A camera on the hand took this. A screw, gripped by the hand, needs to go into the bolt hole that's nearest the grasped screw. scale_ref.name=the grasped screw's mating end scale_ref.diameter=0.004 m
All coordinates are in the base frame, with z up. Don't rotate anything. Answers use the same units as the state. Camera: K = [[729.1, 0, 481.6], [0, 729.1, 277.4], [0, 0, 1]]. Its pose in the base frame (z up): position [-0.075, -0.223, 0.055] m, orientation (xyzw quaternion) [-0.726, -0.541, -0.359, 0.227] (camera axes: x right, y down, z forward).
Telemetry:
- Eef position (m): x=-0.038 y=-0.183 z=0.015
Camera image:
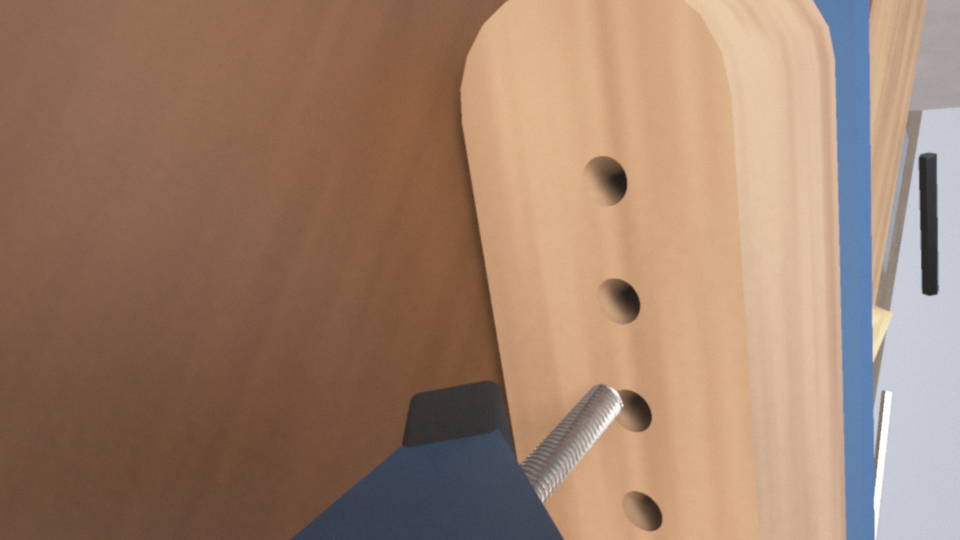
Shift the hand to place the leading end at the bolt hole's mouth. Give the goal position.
x=-0.037 y=-0.183 z=0.018
